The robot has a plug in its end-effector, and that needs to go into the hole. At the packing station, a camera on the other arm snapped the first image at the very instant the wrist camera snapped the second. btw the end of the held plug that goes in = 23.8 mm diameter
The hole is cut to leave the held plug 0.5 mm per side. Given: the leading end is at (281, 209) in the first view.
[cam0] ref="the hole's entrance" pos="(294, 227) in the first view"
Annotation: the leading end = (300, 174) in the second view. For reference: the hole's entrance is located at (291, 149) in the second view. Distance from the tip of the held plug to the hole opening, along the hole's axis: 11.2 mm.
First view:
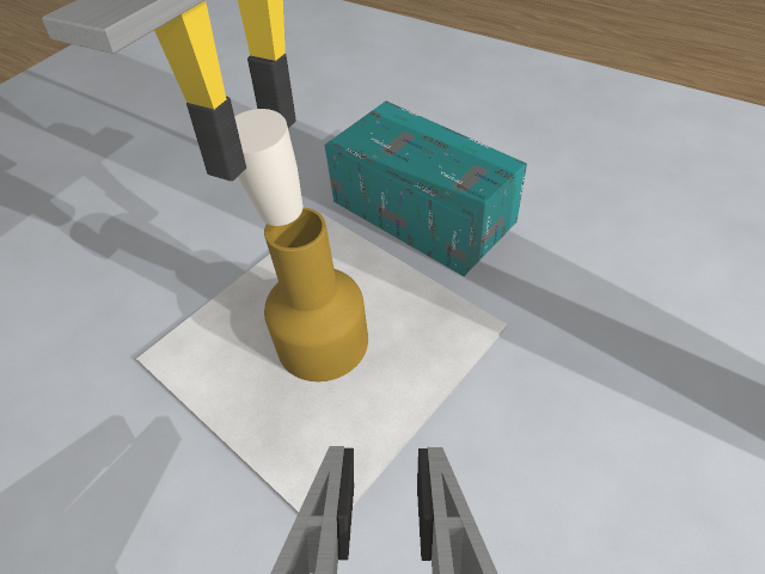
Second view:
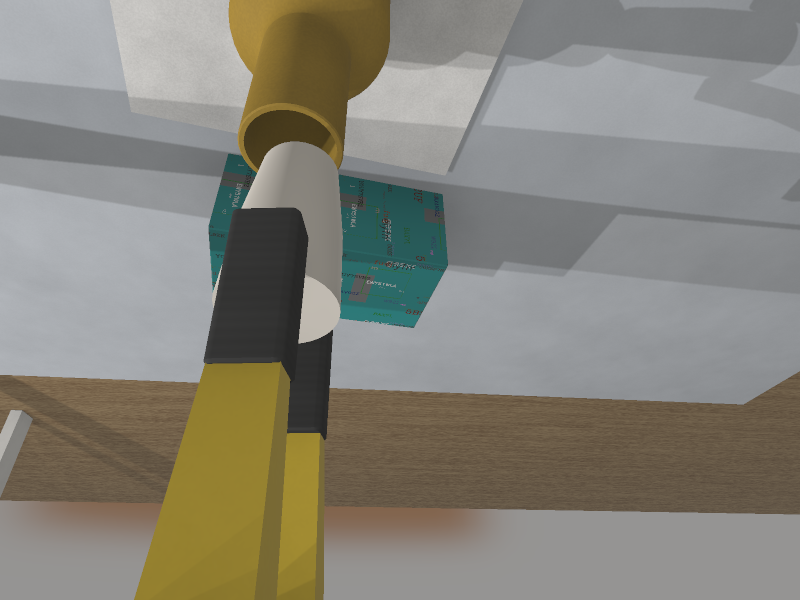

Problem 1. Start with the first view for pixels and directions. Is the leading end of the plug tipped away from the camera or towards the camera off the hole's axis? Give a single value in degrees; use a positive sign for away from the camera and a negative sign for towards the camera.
3.0

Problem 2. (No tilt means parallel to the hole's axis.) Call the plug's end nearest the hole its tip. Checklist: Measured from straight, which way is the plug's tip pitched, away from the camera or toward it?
The tip is pitched 3.0° away from the camera.

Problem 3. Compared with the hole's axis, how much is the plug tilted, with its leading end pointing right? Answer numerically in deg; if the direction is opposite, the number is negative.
3.2

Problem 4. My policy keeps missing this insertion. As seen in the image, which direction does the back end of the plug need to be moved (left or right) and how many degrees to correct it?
Right, 3.2 degrees

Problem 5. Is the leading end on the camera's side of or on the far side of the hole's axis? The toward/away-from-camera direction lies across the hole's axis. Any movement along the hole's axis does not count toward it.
far side

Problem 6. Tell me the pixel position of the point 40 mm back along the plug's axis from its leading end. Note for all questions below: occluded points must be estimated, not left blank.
(256, 137)

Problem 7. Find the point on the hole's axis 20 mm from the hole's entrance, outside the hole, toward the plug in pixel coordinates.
(286, 194)

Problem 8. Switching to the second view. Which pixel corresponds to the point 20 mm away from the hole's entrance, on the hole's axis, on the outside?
(282, 203)

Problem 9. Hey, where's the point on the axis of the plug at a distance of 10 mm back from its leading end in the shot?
(296, 200)

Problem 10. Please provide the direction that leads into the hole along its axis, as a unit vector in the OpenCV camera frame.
[-0.01, -0.83, 0.56]

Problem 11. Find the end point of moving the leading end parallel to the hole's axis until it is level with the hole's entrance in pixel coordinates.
(304, 145)

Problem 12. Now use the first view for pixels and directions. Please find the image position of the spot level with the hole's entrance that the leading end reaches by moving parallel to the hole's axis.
(285, 227)

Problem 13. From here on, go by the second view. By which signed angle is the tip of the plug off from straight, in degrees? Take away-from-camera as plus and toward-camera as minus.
+4.3°
